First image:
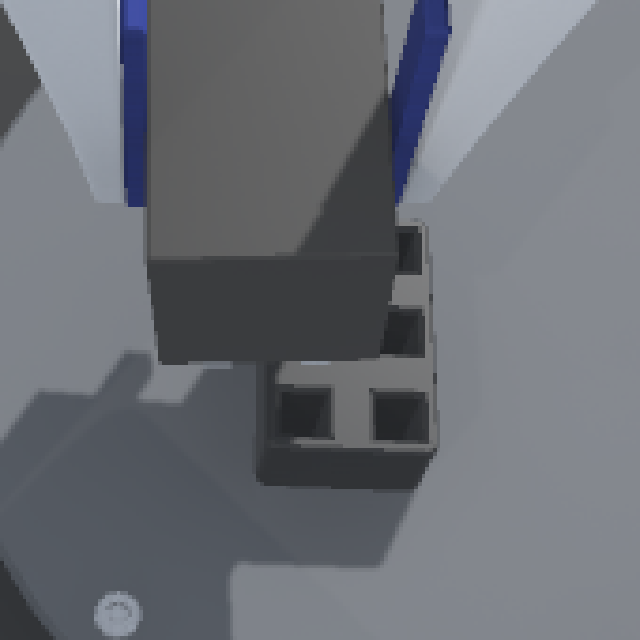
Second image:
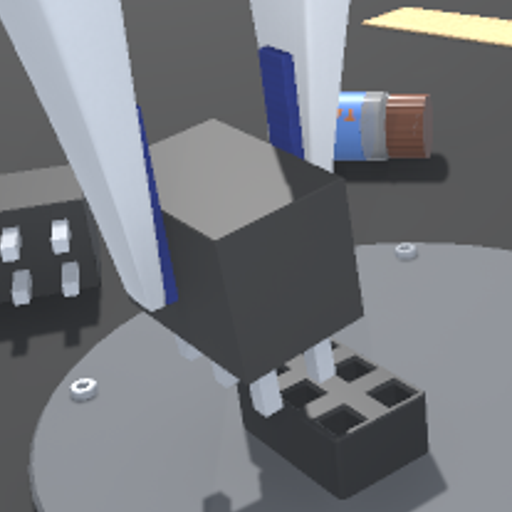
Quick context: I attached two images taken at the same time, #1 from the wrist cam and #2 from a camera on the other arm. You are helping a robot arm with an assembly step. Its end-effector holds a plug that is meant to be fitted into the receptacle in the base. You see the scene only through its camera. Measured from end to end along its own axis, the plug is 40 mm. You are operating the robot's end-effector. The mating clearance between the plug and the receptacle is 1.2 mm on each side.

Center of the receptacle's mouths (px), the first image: (350, 328)
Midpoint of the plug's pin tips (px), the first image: (263, 263)
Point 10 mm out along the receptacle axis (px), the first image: (362, 292)
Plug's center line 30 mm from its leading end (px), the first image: (265, 143)
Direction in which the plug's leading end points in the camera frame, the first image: [0.06, 0.37, 0.93]
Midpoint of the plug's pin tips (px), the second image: (256, 363)
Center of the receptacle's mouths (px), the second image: (327, 380)
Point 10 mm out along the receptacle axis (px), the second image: (322, 335)
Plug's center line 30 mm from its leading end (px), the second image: (225, 224)
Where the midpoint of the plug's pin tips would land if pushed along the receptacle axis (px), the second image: (260, 395)
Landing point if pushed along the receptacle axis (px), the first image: (258, 290)
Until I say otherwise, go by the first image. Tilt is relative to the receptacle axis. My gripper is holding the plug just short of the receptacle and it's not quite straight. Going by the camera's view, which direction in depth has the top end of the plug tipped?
Toward the camera
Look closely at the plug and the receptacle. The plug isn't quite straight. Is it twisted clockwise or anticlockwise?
anticlockwise
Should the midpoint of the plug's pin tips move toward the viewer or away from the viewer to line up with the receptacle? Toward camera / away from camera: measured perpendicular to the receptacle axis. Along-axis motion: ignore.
Toward
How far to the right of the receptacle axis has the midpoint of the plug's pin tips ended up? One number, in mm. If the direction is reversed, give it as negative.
-13
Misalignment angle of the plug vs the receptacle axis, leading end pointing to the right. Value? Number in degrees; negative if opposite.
4.5
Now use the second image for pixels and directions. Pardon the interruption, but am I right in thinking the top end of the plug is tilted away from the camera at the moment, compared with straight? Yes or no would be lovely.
No
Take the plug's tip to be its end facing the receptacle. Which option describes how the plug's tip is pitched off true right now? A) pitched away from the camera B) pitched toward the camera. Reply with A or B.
A
